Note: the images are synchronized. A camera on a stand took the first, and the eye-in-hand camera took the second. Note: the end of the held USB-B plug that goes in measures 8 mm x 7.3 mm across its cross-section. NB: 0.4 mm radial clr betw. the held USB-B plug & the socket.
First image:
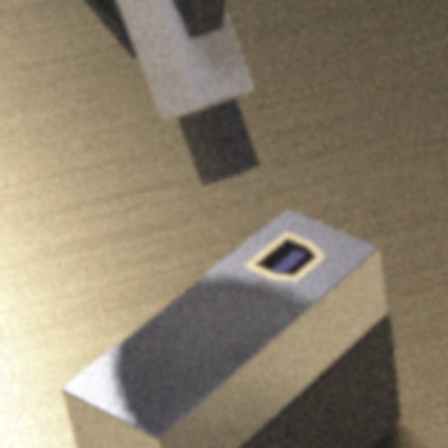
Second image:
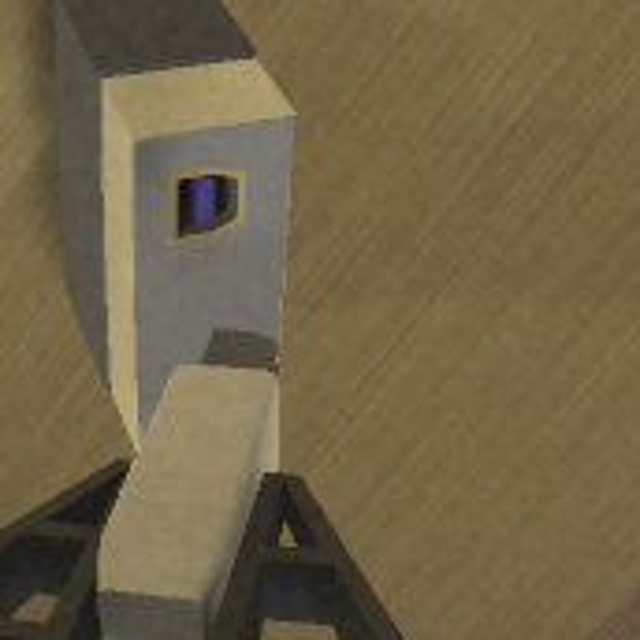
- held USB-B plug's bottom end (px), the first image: (234, 174)
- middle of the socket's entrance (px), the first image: (288, 258)
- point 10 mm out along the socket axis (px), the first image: (281, 213)
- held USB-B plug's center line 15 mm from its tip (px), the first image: (202, 87)
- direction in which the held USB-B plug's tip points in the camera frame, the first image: [0.31, 0.94, 0.13]
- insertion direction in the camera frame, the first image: [0.00, 0.81, 0.59]
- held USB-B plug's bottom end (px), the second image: (247, 360)
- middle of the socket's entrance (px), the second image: (207, 203)
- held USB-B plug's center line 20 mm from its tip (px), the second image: (213, 455)
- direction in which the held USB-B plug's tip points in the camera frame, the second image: [-0.01, -0.34, 0.94]
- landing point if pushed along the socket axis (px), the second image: (188, 251)
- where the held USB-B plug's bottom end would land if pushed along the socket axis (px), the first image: (250, 276)

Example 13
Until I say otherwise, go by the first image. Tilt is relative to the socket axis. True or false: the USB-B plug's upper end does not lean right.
true

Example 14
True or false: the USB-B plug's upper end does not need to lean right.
false

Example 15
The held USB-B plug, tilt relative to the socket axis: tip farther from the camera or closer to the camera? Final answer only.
closer

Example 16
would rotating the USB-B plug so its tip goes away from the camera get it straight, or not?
yes

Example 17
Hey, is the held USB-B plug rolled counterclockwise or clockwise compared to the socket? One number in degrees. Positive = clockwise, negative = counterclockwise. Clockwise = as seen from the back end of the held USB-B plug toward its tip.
-1

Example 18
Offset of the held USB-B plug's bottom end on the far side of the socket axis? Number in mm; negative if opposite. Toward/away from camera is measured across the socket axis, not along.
-2.9

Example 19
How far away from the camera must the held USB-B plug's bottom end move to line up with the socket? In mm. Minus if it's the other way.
2.9

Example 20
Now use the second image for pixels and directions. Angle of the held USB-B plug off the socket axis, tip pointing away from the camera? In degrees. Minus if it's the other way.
26
